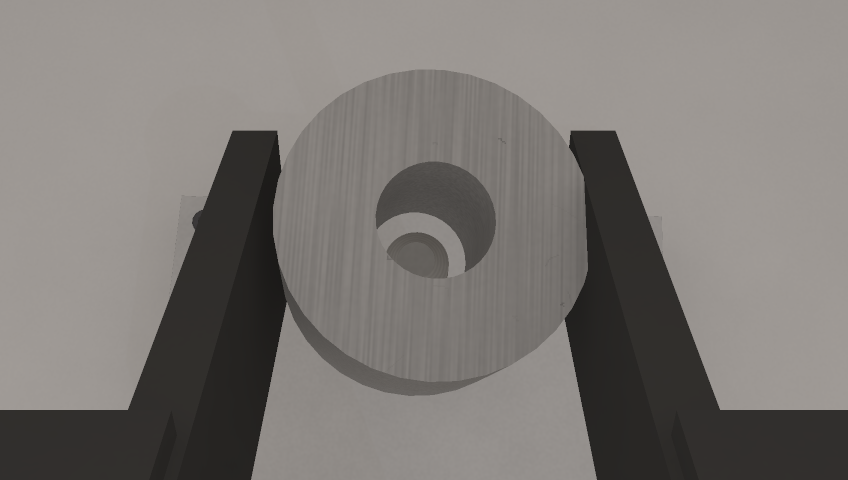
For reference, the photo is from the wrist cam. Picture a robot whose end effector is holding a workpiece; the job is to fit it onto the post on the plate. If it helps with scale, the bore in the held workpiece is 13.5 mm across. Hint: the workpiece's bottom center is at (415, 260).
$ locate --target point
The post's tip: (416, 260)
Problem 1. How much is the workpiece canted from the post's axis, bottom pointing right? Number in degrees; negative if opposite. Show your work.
Bottom at (415, 260)
20 mm back along its center line: (434, 223)
If it were straight, that would be at (414, 217)
The difference has a component of 19.9 px right
At about 8.84 px/mm, that's 19.9 / 8.84 = 2.3 mm
Its back end leans asin(2.3 / 20) = 7° that way, so its bottom points left
Answer: -7
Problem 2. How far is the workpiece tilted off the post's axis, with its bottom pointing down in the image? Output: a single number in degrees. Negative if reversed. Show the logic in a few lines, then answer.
Bottom at (415, 260)
20 mm back along its center line: (434, 223)
If it were straight, that would be at (414, 217)
The difference has a component of 5.6 px down in the image
At about 8.46 px/mm, that's 5.6 / 8.46 = 0.7 mm
Its back end leans asin(0.7 / 20) = 2° that way, so its bottom points up in the image
Answer: -2
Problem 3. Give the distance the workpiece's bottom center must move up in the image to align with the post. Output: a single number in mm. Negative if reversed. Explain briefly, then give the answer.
Bottom at (415, 260), post at (416, 260)
Gap along the axis ≈ 3.6 mm
Pushed straight on, it lands at (416, 267)
Its miss has a component of 7.2 px down in the image
Scale that way ≈ 7.02 px/mm
Offset = 7.2 / 7.02 = 1.0 mm
Answer: 1.0
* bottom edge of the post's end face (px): (416, 278)
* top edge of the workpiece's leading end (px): (416, 134)
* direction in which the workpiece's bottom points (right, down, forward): [-0.11, 0.23, 0.97]
